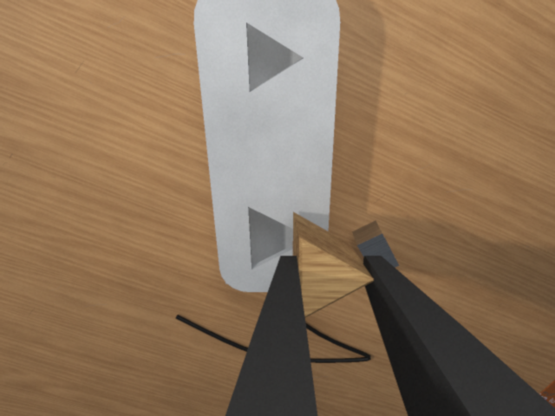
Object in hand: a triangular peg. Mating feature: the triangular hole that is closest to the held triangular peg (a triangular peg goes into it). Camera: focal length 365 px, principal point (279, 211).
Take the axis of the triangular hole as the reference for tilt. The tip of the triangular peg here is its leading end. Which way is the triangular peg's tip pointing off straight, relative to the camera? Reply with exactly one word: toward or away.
away
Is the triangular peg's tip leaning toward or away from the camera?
It's leaning away from the camera.
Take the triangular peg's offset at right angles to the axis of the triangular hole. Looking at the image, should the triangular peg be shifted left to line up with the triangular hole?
Yes
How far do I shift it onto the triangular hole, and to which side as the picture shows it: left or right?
22.1 mm to the left
